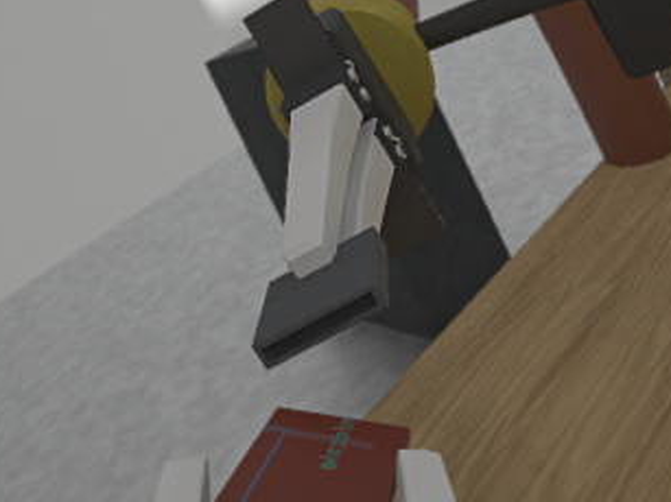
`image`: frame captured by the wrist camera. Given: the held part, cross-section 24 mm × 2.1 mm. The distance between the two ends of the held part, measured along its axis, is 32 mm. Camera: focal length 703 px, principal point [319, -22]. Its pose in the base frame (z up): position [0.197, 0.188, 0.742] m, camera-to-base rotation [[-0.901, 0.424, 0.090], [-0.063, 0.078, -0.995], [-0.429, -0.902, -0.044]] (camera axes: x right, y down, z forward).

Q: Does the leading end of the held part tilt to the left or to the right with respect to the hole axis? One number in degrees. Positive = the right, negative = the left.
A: 13
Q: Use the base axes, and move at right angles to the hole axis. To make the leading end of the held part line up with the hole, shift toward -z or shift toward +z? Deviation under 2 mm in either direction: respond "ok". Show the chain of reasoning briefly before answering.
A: Move to the right ≈ -5.9 mm, along [-0.86, 0.01, -0.51]
Move away from the viewer ≈ -8.2 mm, along [0.51, -0.04, -0.86]
z: -5.9 × -0.51 + -8.2 × -0.86 = 10.1 mm
=> +z
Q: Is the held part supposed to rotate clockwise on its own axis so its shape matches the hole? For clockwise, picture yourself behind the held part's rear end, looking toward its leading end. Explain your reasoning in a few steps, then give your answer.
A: Across its leading end, its midline runs from [277, 412] to [410, 433]
Matched to the hole, that would run from [286, 447] to [401, 396]
So it's rolled about 29° clockwise
=> no
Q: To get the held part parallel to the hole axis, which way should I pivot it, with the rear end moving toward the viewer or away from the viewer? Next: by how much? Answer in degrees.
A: 9 deg away
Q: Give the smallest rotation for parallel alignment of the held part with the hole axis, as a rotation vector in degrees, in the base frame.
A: [-15, 1, 7]
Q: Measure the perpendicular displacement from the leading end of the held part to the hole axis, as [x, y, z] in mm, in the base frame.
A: [0.9, 0.2, 10.0]
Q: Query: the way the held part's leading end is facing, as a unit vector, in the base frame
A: [-0.14, -0.96, -0.23]
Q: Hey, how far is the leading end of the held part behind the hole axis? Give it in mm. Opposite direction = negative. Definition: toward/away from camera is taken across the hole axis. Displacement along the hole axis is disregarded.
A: 8.2
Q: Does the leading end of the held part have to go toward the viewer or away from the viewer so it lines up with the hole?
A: toward
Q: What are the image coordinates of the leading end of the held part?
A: [342, 422]
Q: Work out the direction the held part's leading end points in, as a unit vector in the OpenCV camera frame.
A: [0.29, 0.07, 0.95]
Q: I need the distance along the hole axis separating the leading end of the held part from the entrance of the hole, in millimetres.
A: 13.7
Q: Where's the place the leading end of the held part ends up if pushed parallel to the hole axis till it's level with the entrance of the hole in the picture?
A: [345, 370]
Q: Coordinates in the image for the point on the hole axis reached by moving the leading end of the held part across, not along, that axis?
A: [313, 375]
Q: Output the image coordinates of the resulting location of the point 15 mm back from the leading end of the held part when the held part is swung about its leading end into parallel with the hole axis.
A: [337, 494]
